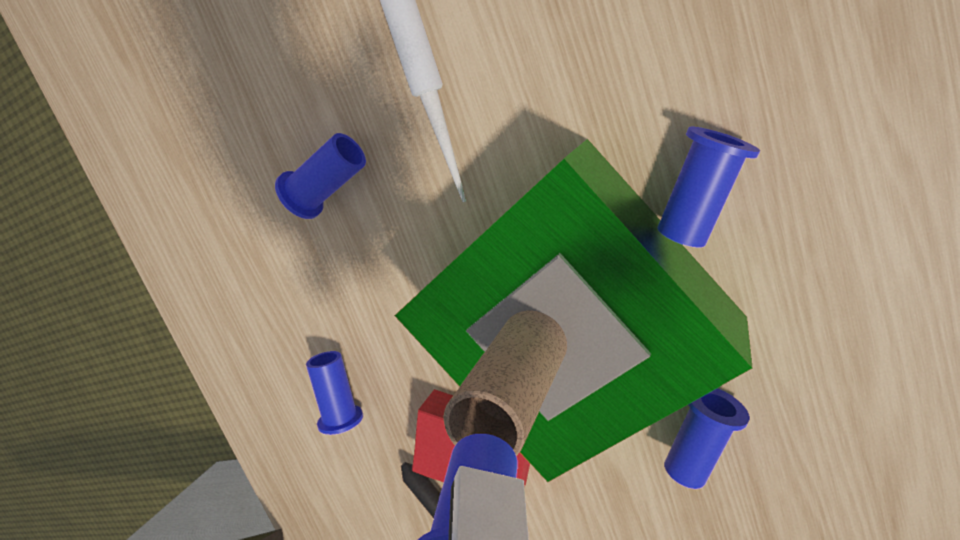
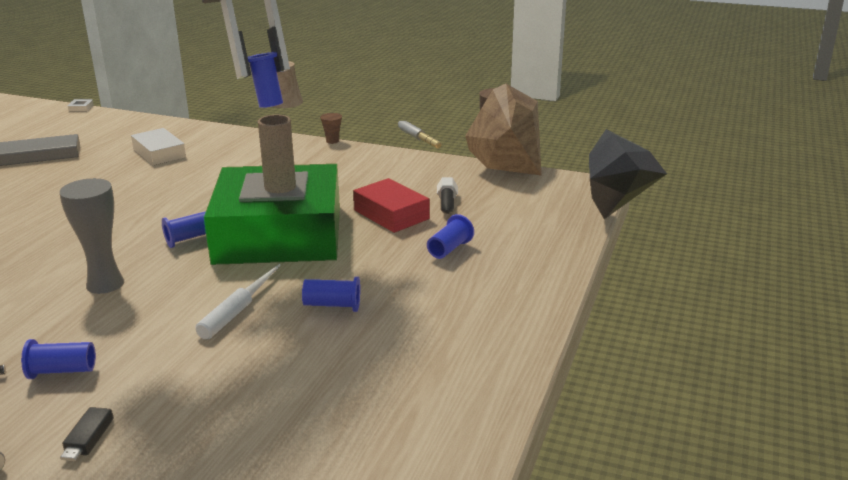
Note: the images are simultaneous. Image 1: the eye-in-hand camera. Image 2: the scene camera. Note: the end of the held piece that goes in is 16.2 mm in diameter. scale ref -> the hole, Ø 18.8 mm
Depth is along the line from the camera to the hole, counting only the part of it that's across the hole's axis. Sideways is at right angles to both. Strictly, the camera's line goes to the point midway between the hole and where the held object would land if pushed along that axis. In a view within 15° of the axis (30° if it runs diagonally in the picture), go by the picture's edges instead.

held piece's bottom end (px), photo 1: (484, 461)
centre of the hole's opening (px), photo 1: (482, 429)
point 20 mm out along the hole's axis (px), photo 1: (451, 480)
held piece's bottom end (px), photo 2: (271, 104)
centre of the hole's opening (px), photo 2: (274, 119)
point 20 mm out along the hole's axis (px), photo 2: (271, 91)
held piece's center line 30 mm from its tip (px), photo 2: (261, 60)
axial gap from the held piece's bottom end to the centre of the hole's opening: 9.4 mm
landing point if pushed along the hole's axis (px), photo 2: (272, 117)
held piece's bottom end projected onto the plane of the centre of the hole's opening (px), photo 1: (496, 438)

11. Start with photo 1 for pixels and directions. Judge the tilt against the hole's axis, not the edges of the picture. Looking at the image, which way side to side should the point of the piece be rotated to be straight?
Right
